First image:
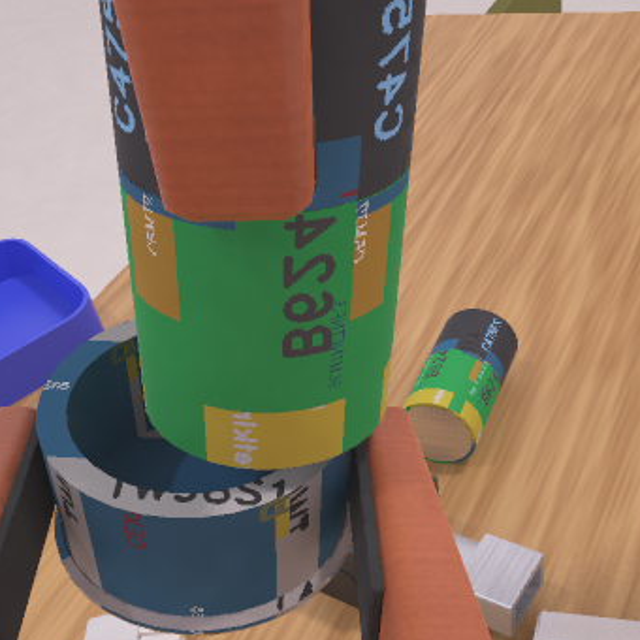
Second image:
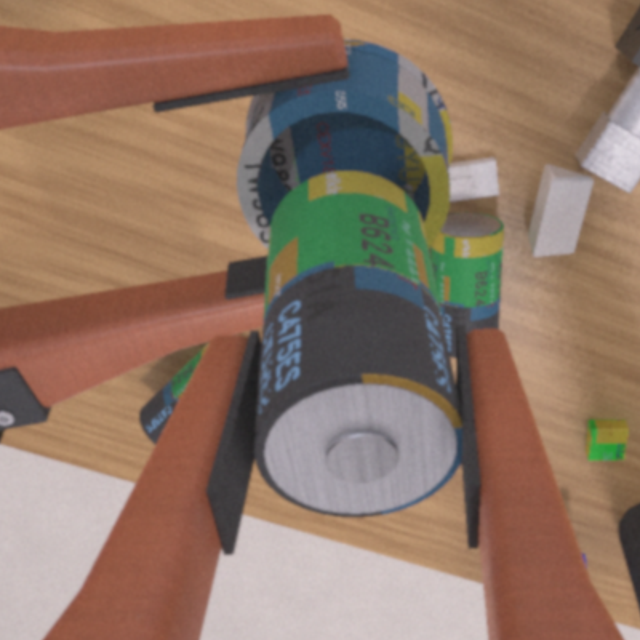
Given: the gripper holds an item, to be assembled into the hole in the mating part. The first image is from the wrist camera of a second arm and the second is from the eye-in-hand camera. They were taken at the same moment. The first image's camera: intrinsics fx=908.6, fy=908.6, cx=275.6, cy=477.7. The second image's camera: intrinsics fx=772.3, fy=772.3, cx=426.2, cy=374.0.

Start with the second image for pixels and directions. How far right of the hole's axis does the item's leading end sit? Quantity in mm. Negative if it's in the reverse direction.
1.8

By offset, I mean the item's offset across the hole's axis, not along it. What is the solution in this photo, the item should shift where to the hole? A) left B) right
A

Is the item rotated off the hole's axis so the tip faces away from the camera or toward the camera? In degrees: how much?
away, 1°

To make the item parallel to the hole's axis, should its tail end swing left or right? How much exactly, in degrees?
left, 5°

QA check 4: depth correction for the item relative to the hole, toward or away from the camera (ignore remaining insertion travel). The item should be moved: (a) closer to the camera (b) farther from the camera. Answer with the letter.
a

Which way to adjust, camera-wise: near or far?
Near.

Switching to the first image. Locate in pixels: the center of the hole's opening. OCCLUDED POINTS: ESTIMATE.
x=196, y=399

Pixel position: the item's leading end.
x=266, y=394

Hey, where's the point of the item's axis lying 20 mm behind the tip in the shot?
x=265, y=260

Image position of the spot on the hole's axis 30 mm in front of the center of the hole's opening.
x=177, y=202

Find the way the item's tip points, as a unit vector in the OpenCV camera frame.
[0.00, 0.76, 0.65]

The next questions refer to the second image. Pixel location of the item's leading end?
x=347, y=240

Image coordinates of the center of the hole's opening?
x=344, y=195

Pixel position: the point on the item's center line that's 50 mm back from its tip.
x=358, y=404

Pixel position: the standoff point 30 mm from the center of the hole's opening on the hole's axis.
x=334, y=280

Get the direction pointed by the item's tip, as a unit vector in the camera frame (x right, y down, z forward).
[-0.11, -0.67, 0.73]

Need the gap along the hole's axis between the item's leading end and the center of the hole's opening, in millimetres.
1.9 mm

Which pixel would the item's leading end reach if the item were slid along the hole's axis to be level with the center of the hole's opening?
x=348, y=235

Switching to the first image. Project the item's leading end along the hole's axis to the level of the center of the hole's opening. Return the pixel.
x=266, y=404

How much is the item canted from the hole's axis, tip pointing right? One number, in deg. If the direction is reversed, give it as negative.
-1
